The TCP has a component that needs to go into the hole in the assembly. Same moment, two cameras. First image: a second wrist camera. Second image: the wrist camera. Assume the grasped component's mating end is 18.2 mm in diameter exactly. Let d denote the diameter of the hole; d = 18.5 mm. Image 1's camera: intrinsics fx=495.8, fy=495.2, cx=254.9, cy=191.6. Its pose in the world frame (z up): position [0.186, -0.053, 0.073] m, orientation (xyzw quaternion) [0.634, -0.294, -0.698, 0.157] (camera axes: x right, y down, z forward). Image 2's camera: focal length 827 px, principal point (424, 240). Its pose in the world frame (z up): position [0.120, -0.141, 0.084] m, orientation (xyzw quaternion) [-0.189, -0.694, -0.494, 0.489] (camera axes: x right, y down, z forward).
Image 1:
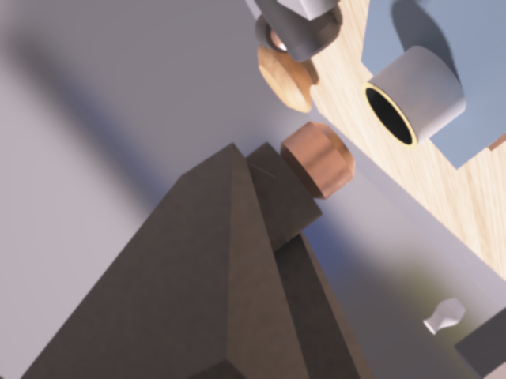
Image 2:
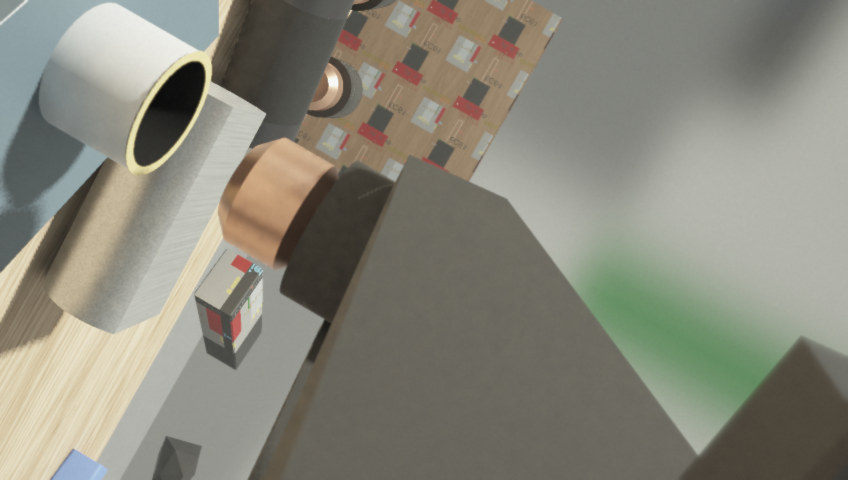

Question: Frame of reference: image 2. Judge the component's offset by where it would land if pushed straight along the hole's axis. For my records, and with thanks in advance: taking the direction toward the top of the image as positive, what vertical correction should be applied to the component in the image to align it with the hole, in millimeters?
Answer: +3.4 mm
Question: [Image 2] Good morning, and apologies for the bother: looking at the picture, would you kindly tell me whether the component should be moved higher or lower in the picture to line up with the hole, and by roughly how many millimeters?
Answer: Higher, by 3.4 mm
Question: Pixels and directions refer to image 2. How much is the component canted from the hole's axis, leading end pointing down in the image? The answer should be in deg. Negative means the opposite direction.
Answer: 0
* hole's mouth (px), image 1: (388, 116)
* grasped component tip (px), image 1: (338, 143)
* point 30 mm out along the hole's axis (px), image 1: (294, 188)
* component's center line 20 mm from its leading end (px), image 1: (275, 192)
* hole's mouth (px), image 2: (170, 114)
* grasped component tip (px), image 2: (241, 181)
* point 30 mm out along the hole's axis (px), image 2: (340, 212)
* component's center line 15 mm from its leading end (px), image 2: (326, 230)
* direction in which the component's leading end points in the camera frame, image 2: [-0.86, -0.50, 0.04]
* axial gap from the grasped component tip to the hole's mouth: 14.6 mm
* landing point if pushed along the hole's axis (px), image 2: (159, 133)
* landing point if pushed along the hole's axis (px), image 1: (385, 107)
